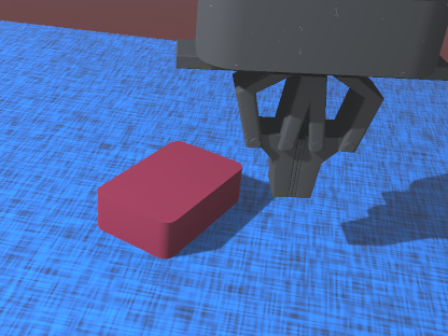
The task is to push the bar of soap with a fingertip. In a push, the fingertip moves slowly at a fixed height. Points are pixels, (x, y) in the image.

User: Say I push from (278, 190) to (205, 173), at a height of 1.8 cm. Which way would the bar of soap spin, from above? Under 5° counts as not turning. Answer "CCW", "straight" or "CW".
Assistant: CCW
